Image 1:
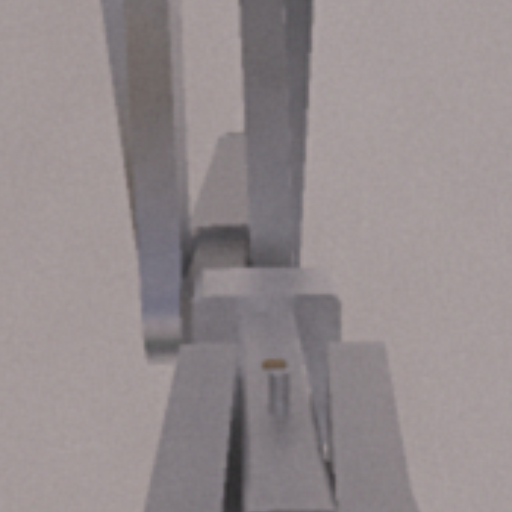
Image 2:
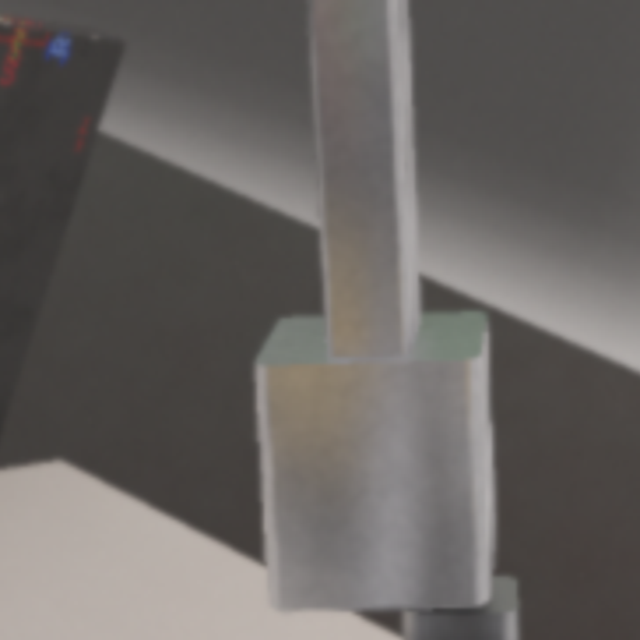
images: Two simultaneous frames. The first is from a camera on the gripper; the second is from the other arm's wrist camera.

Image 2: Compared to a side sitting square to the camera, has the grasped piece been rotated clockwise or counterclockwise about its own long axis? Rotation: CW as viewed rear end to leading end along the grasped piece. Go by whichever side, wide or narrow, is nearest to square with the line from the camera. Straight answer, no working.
Clockwise
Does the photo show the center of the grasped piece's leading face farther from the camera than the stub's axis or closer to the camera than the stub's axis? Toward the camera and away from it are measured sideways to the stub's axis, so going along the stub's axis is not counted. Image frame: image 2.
Farther
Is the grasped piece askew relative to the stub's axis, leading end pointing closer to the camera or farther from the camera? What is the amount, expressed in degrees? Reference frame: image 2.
Farther, 1°
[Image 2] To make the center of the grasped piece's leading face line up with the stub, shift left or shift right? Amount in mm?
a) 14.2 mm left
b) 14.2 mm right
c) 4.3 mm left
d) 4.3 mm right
d
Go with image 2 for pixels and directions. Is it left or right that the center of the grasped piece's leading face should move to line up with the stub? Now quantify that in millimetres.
Right, 4.3 mm
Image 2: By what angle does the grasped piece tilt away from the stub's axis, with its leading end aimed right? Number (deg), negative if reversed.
2
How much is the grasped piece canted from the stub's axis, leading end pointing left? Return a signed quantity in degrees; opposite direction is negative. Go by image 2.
-2
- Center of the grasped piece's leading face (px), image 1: x=264, y=335
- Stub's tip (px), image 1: x=216, y=315
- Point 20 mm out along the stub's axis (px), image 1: x=205, y=365
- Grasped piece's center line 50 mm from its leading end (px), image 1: x=279, y=489
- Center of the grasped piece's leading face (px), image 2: x=386, y=575
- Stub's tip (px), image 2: x=460, y=594
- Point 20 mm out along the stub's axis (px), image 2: x=459, y=253
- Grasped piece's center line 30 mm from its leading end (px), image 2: x=362, y=66
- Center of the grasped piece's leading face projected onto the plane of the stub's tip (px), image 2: x=386, y=583
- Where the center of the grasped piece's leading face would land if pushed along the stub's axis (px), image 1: x=264, y=334
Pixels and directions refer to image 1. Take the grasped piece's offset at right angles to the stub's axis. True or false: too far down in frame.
True
